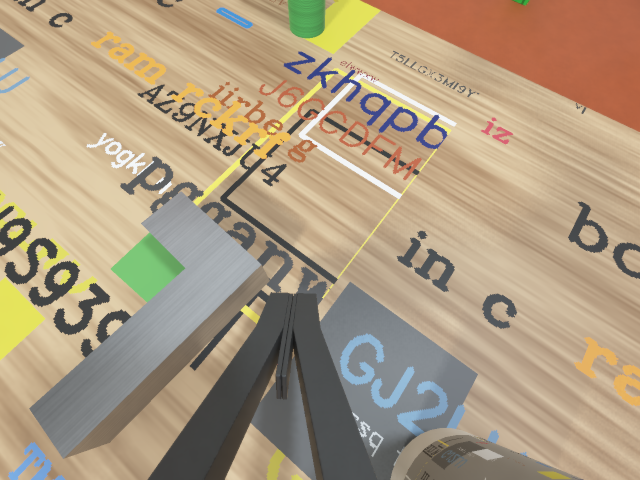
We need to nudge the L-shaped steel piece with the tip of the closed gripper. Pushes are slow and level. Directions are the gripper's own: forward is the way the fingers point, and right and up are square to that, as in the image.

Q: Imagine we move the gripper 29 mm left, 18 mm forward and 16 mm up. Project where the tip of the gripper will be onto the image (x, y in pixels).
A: [228, 244]

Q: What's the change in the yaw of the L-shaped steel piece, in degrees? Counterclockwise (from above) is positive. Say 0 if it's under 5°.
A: 27
